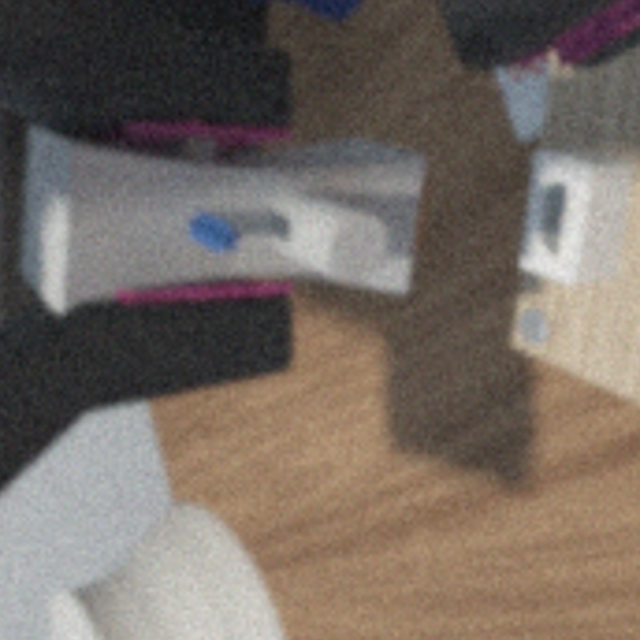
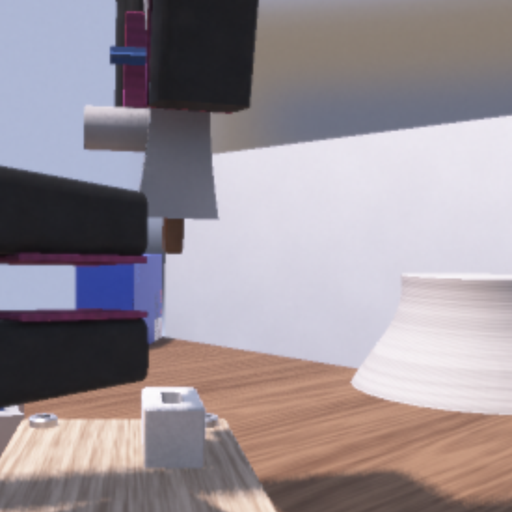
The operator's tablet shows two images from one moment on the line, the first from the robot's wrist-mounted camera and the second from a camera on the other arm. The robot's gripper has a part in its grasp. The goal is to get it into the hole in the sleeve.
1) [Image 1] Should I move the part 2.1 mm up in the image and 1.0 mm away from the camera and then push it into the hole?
Not yet. That move goes the wrong way. Swing the part's back end 3° down in the image, pivoting on its leading end. Move the part 2.1 mm down in the image and 1.0 mm away from the camera. Then guide it straight in.

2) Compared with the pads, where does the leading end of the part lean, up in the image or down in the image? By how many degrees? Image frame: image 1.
0°
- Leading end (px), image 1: x=418, y=212
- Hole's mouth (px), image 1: x=553, y=217
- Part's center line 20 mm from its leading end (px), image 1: x=278, y=212
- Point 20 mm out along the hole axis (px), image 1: x=452, y=226
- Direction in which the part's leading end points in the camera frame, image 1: [0.84, -0.03, 0.54]
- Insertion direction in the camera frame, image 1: [0.83, -0.08, 0.55]
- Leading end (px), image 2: x=172, y=252
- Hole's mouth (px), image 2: x=171, y=397
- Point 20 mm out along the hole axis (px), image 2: x=173, y=287
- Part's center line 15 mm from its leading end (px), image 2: x=175, y=164
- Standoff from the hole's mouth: 26.4 mm
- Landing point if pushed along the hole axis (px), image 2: x=170, y=400
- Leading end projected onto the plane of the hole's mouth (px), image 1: x=557, y=202

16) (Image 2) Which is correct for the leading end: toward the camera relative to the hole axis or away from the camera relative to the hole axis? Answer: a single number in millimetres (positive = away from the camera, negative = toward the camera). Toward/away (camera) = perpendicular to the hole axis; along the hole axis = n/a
-2.4

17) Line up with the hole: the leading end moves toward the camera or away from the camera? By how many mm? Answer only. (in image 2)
2.4 mm away
